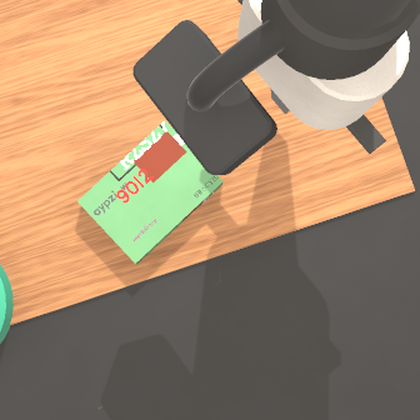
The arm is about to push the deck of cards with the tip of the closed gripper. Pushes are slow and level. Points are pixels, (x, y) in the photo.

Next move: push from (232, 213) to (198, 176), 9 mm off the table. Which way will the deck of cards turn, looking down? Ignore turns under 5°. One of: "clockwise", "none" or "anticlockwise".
anticlockwise
